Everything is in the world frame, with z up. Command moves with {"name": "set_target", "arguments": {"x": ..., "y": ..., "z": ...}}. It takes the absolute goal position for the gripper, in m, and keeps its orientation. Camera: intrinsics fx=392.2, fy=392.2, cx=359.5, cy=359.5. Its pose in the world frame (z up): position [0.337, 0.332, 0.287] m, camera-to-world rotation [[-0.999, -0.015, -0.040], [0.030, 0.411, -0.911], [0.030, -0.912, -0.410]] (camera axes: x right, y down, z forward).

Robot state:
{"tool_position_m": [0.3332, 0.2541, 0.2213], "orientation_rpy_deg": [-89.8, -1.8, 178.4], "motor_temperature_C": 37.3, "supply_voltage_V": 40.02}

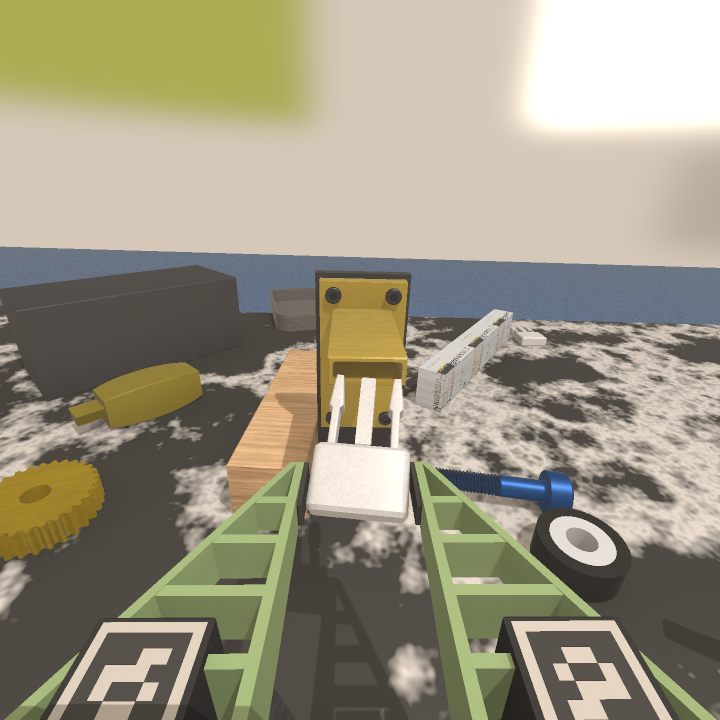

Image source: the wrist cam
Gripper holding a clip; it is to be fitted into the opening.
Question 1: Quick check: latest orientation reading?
[-89.8, -1.8, 178.4]
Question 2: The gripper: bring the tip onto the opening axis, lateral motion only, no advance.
{"name": "set_target", "arguments": {"x": 0.3335, "y": 0.2541, "z": 0.2215}}
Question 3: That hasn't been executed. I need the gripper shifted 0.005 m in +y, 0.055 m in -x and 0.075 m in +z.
{"name": "set_target", "arguments": {"x": 0.2782, "y": 0.2591, "z": 0.2963}}
